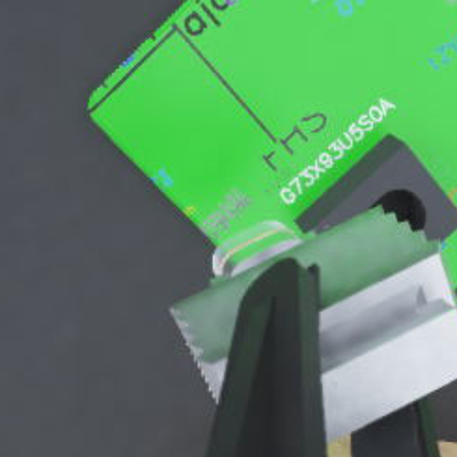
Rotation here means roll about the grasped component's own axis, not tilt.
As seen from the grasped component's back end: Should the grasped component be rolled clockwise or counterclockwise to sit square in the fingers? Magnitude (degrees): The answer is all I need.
21° counterclockwise
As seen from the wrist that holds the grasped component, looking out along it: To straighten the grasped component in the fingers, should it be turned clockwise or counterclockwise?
Counterclockwise
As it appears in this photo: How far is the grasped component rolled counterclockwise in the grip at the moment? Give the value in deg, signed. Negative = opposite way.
-21
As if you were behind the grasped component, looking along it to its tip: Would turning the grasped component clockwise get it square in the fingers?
No
